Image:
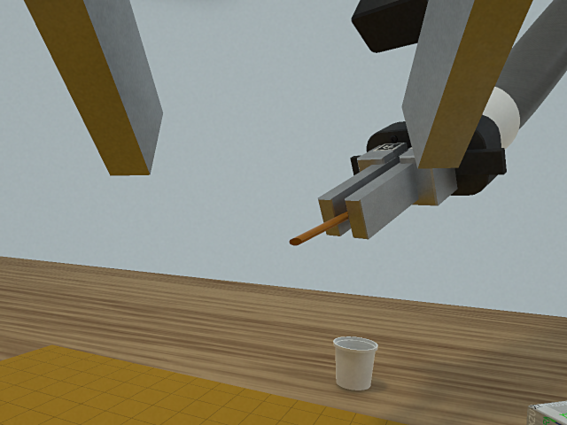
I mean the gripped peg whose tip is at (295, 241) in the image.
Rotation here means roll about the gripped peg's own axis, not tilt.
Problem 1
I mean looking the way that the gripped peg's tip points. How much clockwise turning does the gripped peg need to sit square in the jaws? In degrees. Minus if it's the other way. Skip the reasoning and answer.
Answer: -12.0
